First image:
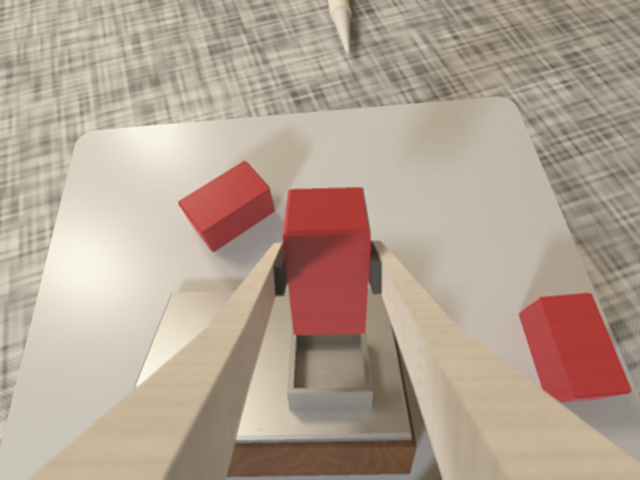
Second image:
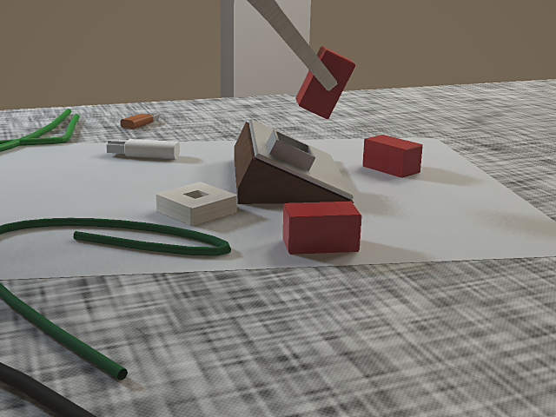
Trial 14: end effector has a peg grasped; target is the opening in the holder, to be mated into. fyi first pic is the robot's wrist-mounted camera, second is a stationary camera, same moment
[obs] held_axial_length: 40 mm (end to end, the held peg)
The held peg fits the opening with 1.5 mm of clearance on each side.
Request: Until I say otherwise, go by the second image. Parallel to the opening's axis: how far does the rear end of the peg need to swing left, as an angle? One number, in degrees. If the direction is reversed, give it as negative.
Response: 0.2
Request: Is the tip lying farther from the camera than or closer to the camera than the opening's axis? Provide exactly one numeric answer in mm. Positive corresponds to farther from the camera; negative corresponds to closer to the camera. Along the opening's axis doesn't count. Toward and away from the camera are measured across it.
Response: 0
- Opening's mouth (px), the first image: (328, 356)
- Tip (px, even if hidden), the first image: (328, 309)
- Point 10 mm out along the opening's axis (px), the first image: (328, 339)
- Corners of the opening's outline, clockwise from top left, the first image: (296, 330), (360, 329), (366, 387), (293, 388)
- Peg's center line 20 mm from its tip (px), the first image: (327, 263)
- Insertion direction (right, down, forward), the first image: [0.03, 0.78, 0.62]
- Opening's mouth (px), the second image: (294, 143)
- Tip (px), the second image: (311, 109)
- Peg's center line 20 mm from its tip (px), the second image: (324, 82)
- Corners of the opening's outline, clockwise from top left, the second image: (276, 131), (308, 145), (312, 155), (278, 140)
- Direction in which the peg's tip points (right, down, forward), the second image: [-0.43, 0.86, 0.27]
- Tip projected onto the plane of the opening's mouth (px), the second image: (294, 143)
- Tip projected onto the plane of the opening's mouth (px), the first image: (329, 356)
